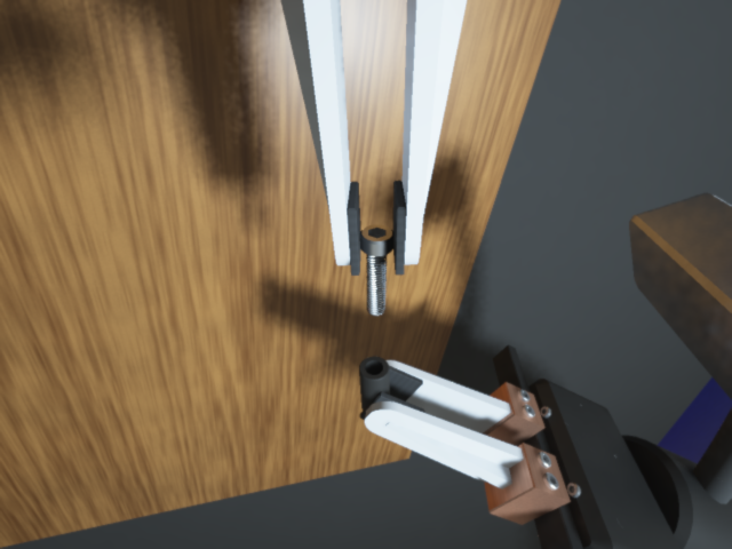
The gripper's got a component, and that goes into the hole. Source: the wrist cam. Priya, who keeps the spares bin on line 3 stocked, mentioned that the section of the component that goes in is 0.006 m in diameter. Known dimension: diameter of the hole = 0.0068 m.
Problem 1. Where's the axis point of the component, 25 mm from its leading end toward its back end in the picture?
[376, 244]
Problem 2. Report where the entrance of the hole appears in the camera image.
[374, 367]
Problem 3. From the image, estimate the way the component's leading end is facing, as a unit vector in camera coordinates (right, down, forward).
[0.01, 0.77, 0.64]
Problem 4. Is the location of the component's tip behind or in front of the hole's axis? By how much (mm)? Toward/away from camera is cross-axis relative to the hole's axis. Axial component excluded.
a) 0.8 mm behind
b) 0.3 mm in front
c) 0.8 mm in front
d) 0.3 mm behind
c
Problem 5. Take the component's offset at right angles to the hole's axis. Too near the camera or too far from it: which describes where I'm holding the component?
Too near the camera.
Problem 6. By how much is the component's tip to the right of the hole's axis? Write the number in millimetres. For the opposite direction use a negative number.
+1.0
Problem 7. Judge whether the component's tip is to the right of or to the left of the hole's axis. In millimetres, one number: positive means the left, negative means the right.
-1.0
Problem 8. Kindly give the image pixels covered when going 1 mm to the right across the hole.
2.7
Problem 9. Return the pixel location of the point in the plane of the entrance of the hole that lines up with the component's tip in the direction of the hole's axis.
[377, 369]
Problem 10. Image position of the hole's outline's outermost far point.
[374, 360]
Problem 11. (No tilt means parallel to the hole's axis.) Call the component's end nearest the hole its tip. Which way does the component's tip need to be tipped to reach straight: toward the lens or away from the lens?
Toward the lens, by 3°.
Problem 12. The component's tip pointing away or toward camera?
away
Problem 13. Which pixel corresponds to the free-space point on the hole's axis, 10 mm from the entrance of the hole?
[373, 349]
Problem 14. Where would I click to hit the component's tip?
[375, 309]
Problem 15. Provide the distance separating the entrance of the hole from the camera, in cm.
13.8 cm
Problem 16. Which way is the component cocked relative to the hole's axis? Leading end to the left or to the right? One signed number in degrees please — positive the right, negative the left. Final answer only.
-1
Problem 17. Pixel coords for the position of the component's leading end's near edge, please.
[376, 315]
